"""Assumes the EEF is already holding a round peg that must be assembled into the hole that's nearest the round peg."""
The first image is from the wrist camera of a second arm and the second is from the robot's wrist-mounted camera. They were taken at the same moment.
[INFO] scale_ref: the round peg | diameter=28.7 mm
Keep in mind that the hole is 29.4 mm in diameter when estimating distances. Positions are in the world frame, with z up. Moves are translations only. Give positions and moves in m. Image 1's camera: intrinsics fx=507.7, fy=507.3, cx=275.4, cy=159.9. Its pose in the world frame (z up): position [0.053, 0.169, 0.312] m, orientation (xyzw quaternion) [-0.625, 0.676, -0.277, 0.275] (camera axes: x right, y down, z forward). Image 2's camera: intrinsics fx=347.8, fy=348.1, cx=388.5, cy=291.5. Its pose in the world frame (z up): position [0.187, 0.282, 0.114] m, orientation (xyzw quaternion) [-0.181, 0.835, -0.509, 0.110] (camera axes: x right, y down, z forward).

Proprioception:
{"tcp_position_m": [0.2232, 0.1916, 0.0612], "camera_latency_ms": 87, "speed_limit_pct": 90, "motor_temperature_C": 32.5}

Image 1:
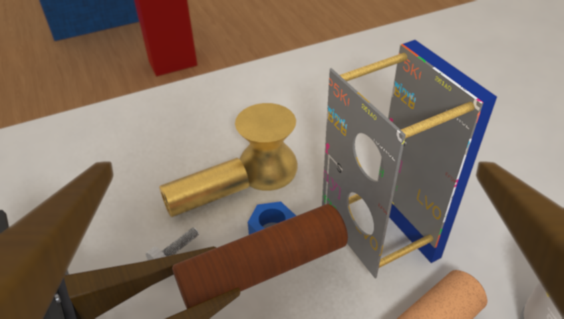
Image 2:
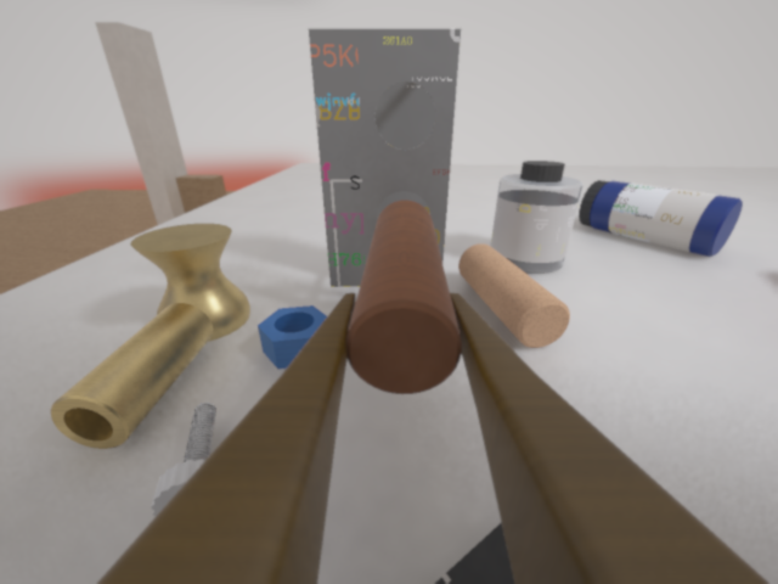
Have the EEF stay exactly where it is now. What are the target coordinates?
[0.2232, 0.1916, 0.0612]
